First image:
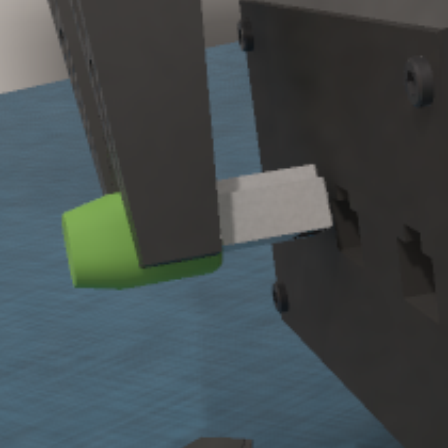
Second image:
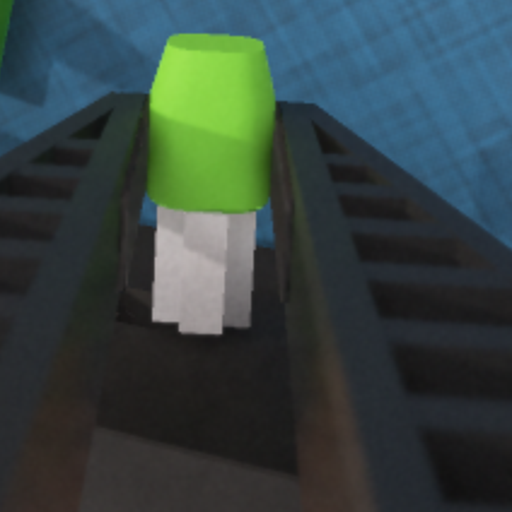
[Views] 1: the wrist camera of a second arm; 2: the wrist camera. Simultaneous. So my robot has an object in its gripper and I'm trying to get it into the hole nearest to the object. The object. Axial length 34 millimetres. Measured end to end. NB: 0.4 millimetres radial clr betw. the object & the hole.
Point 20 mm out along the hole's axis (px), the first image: [196, 259]
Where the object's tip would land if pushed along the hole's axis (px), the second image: [200, 325]

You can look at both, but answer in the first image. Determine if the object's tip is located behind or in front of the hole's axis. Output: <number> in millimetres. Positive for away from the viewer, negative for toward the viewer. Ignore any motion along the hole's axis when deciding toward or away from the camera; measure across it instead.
7

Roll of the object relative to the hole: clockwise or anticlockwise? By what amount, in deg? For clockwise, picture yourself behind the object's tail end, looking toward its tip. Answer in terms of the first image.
Anticlockwise, 17 deg

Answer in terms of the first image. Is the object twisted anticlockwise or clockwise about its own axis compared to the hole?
Anticlockwise
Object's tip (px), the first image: [319, 206]
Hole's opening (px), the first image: [347, 232]
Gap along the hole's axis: 1 mm
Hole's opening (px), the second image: [151, 305]
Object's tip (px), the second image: [201, 313]
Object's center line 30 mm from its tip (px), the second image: [214, 74]
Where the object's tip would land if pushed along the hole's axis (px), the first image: [330, 204]
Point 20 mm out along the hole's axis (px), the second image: [158, 152]

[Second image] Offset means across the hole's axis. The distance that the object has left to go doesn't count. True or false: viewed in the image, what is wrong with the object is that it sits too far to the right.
True

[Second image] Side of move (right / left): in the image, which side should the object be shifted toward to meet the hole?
Left
